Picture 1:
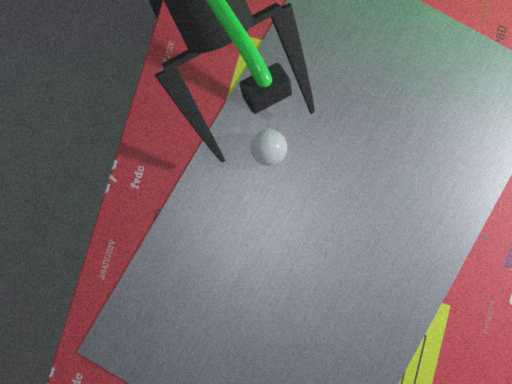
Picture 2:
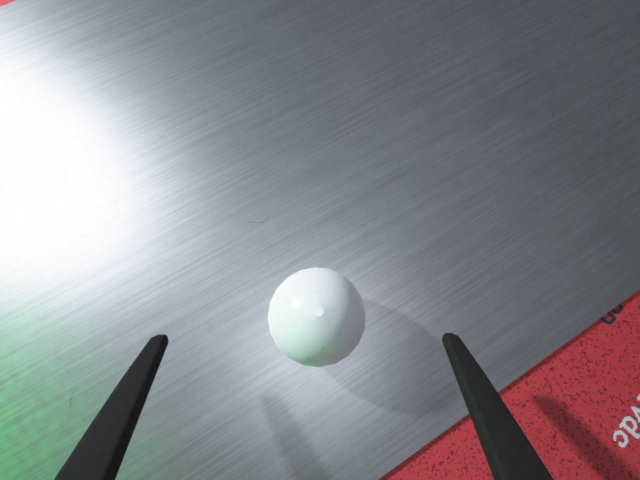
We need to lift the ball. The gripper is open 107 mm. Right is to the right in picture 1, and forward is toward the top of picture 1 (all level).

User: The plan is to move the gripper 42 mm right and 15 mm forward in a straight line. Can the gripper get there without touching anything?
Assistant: No
